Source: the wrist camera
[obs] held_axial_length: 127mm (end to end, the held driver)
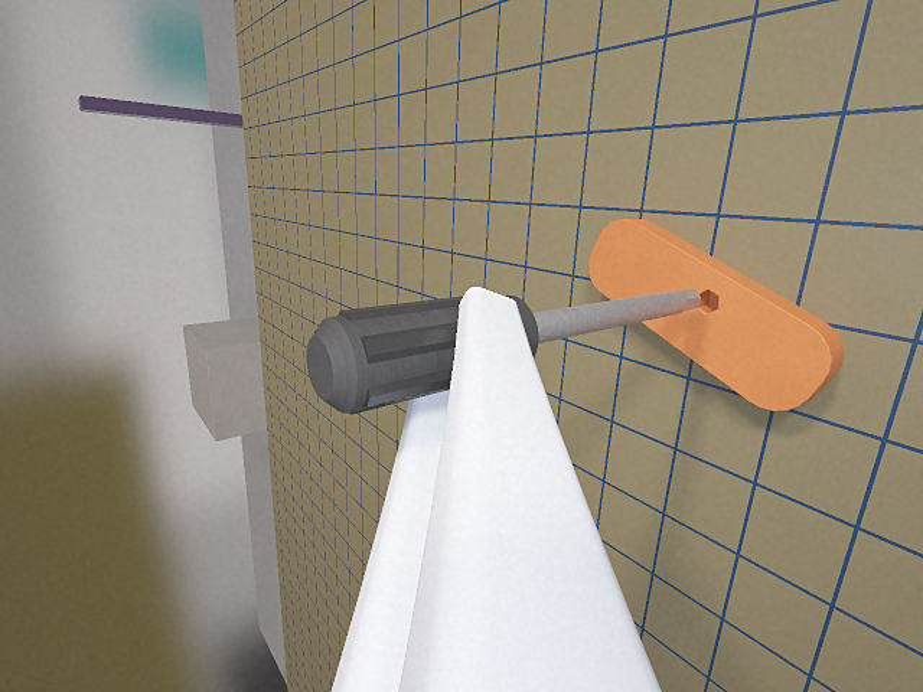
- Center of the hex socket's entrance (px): [707, 302]
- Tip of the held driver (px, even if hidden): [690, 299]
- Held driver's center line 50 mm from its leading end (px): [595, 317]
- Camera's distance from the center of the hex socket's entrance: 18.9 cm
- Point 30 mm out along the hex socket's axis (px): [657, 311]
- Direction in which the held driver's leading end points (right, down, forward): [0.78, -0.15, 0.60]
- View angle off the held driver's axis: 28°
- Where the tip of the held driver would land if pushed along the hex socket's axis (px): [702, 297]
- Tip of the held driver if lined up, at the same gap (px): [695, 304]
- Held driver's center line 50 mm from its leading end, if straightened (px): [595, 317]
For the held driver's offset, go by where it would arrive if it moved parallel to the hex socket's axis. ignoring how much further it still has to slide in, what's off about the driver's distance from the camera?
it's too far
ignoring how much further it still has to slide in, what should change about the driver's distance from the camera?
make it closer
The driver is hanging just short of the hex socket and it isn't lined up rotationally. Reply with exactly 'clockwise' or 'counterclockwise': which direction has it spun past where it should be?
clockwise
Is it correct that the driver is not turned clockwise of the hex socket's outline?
No
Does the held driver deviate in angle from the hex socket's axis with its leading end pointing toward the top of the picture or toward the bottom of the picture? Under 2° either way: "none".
none
